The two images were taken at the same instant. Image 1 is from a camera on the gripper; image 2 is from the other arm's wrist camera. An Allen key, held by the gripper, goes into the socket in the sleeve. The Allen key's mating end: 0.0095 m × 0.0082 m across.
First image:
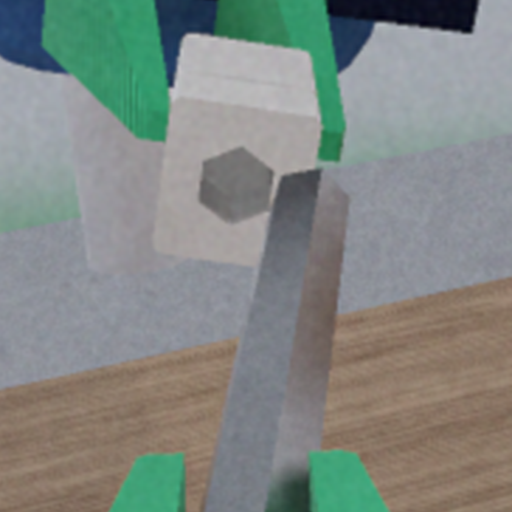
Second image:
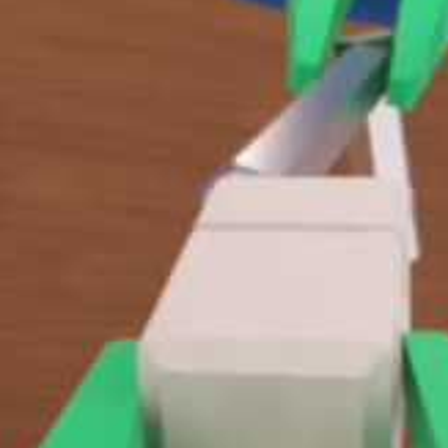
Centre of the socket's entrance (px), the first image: (235, 186)
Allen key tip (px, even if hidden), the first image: (309, 203)
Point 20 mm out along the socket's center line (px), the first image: (234, 239)
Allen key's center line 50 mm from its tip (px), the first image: (272, 414)
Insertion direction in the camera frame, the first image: [0.01, -0.46, 0.89]
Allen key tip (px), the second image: (241, 208)
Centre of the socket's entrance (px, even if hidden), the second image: (312, 276)
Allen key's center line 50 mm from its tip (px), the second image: (327, 112)
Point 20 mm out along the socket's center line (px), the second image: (330, 205)
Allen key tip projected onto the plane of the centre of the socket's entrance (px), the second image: (225, 248)
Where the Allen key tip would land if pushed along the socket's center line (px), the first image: (306, 175)
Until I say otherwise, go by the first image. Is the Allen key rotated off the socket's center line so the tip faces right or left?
Right
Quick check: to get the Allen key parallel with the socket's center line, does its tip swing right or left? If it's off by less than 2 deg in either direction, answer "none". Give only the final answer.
Left
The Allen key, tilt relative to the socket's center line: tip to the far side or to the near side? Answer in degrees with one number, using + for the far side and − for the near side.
-4
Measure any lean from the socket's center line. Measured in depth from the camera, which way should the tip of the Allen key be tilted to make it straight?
Away from the camera
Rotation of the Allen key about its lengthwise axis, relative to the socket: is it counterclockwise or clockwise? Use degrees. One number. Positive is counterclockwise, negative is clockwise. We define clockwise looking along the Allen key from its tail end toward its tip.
-8
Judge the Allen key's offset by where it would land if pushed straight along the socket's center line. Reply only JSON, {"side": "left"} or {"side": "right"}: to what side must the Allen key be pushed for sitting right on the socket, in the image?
{"side": "left"}
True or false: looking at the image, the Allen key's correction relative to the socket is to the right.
False
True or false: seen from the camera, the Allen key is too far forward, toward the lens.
True
